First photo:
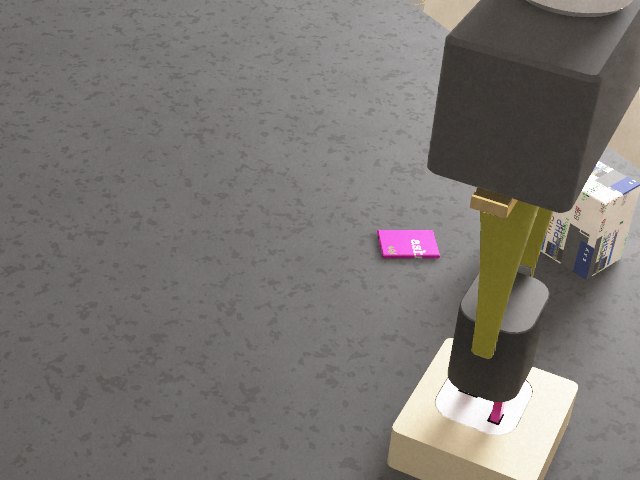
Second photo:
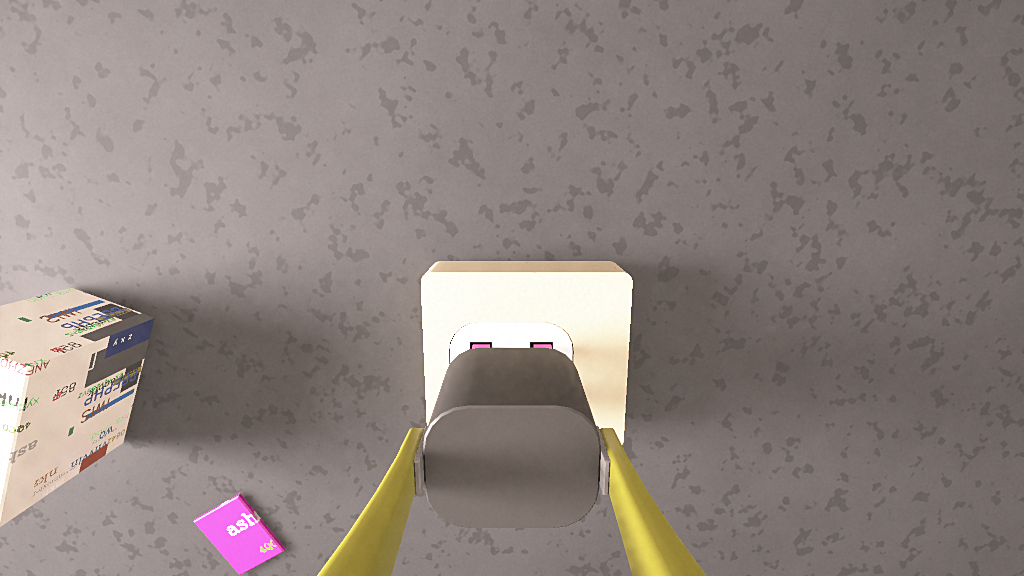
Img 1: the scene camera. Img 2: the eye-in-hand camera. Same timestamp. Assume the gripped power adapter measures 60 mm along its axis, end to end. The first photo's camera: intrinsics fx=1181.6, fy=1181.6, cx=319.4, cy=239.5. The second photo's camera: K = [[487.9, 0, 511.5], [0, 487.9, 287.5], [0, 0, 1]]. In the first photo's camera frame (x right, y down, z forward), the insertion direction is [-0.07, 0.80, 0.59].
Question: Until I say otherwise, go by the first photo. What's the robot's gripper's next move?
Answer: It's lined up and straight, so slide it straight in.
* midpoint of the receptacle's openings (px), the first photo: [484, 396]
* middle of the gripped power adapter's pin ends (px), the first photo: [484, 396]
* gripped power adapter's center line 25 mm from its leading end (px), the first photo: [492, 357]
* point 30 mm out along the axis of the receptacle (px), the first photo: [494, 349]
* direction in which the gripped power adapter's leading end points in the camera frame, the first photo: [-0.07, 0.80, 0.59]
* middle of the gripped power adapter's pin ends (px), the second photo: [511, 373]
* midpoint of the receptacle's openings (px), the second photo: [511, 374]
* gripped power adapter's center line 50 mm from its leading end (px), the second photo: [511, 447]
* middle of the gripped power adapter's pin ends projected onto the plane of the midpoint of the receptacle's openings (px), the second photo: [511, 373]
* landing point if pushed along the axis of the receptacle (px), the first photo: [484, 396]
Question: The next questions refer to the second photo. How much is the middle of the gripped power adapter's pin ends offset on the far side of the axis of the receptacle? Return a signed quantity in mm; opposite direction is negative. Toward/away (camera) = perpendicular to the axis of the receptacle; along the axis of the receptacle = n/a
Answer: -0.3
